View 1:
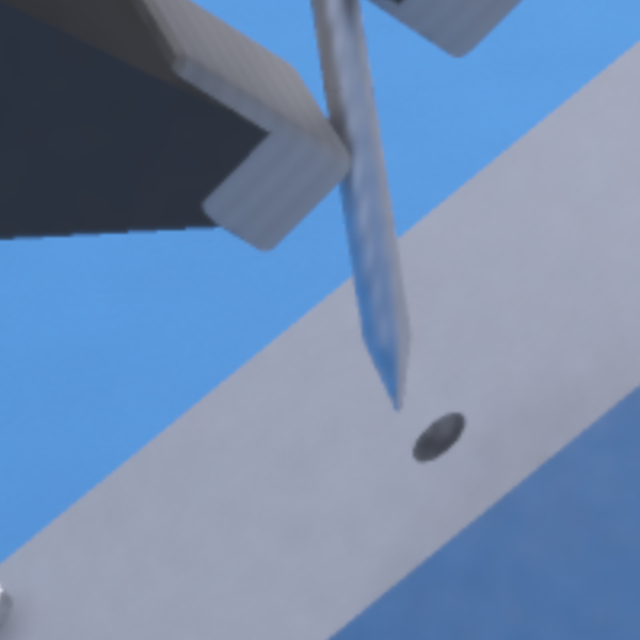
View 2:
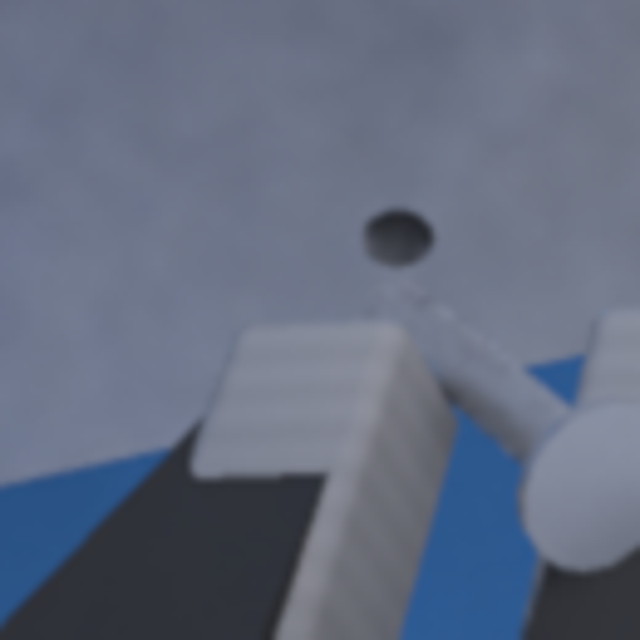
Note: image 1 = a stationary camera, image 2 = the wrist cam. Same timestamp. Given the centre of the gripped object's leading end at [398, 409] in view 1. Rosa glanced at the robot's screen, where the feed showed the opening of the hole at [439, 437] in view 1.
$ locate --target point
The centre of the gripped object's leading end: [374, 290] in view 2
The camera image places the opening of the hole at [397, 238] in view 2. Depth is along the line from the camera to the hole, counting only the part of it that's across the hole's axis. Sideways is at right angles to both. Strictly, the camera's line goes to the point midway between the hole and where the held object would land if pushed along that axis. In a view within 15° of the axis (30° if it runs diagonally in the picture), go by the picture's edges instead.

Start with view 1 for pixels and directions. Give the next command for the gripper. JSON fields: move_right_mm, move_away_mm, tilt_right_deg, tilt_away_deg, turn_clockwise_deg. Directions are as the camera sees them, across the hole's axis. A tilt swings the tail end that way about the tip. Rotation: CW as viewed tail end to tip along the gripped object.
{"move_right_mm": 0.8, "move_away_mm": 0.6, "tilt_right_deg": -32, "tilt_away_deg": -13, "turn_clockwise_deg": 0}
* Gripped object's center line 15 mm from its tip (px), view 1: [363, 185]
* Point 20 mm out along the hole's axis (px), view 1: [255, 230]
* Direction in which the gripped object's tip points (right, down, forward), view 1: [0.15, 0.99, 0.05]
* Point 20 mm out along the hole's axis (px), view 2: [313, 479]
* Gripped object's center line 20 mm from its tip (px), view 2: [473, 375]
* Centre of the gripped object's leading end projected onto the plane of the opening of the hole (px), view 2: [388, 250]
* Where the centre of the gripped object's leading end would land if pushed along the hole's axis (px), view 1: [433, 448]
